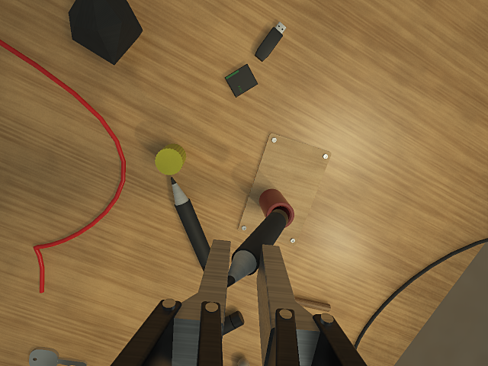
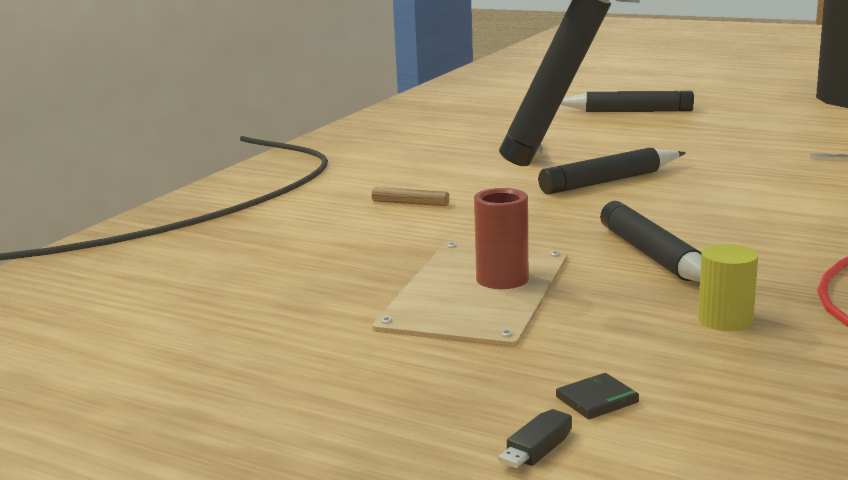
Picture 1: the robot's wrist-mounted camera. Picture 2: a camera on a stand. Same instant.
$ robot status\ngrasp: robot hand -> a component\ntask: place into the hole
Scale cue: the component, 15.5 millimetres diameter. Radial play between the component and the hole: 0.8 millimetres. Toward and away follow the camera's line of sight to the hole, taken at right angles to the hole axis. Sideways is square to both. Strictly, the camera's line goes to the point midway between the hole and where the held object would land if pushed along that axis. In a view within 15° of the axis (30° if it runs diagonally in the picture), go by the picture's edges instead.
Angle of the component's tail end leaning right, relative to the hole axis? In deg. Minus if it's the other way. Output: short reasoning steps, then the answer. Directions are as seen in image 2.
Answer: Leading end at [513, 158]
50 mm back along its center line: [563, 57]
If it were straight, that would be at [511, 46]
The difference has a component of 51.6 px right
At about 2.35 px/mm, that's 51.6 / 2.35 = 22.0 mm
Its tail end leans asin(22.0 / 50) = 26° that way, so its leading end points left
So: 26
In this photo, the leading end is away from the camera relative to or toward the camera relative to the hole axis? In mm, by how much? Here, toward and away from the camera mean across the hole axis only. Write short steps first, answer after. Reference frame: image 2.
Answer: Image 2: leading end at [513, 158], hole at [500, 195]
Image 1: leading end at [278, 218], hole at [280, 215]
Let g be the gap along the axis, d the offset away from image 2's camera, and s the offset to the right in image 2
s ≈ 6.0 mm
In image 2 it looks 16.4 mm out along the axis: 0.95 g + 0.31 d = 16.4
In image 1 it looks 1.0 mm out along the axis: 0.43 g + 0.76 d - 0.49 s = 1.0
Solving: g = 19.1 mm, d = -5.6 mm
So: Toward, 5.6 mm
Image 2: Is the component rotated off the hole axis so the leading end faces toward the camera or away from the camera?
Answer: Away
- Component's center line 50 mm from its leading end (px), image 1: [260, 242]
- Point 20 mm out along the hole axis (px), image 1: [285, 225]
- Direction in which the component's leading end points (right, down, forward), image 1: [0.35, -0.18, 0.92]
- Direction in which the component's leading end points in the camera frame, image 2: [-0.40, 0.83, 0.39]
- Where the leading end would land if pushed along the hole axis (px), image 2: [514, 199]
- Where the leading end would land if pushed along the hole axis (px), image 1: [274, 209]
